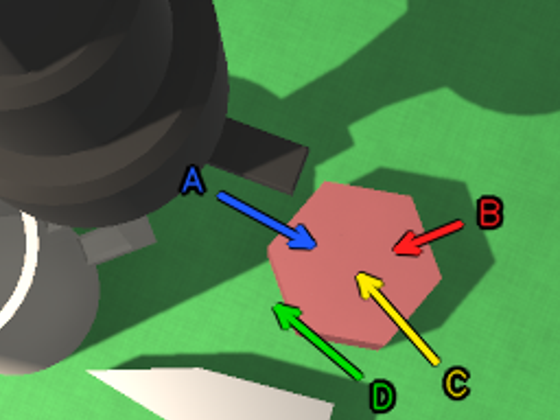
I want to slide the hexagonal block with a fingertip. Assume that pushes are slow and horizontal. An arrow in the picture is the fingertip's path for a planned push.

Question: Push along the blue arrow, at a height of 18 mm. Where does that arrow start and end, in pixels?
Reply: From [220, 195] to [310, 244]

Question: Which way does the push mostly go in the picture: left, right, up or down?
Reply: right

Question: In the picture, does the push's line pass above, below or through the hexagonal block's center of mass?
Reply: Through it

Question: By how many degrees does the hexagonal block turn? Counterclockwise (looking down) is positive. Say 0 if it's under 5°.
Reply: 0
